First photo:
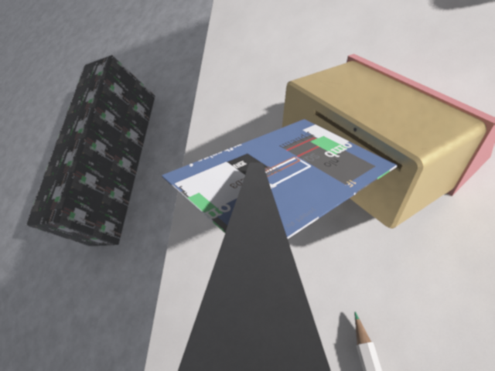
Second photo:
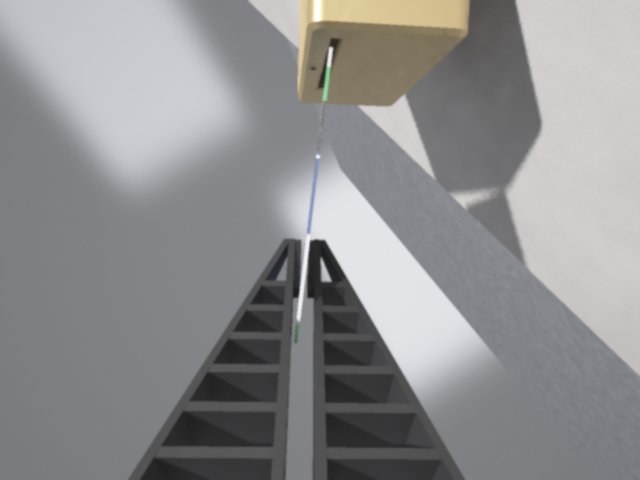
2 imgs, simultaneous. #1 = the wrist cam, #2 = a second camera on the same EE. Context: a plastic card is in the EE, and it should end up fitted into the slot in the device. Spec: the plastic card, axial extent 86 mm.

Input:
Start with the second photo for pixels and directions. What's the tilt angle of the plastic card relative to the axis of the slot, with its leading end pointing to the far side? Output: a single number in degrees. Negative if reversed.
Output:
7
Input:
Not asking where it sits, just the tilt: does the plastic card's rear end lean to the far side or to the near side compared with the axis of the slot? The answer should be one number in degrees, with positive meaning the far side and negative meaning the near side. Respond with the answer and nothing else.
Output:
-7
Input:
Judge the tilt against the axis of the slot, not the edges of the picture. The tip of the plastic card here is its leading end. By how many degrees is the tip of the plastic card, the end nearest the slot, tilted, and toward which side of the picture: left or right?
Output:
5° to the right
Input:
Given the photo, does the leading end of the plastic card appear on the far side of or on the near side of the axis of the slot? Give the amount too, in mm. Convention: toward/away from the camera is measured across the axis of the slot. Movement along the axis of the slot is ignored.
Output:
0.1 mm to the near side
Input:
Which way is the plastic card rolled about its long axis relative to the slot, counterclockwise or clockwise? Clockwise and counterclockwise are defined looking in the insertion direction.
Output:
Counterclockwise
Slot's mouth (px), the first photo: (353, 137)
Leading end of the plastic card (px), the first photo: (346, 140)
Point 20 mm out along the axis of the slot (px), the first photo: (323, 151)
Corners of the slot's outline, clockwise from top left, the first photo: (314, 110), (401, 165), (399, 170), (314, 115)
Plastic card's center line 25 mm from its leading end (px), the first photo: (313, 157)
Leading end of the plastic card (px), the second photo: (326, 83)
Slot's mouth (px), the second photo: (326, 68)
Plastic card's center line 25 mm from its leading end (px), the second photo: (317, 153)
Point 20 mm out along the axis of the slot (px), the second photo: (325, 126)
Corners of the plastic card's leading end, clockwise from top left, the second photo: (329, 48), (332, 49), (323, 108), (321, 108)
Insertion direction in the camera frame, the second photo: [0.03, -1.00, -0.07]
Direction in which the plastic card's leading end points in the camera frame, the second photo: [0.12, -0.99, 0.05]
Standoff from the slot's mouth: 5.0 mm
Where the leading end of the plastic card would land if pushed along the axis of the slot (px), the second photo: (326, 68)
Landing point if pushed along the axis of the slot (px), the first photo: (353, 137)
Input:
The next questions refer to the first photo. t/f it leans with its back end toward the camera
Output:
true
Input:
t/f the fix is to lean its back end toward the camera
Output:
false
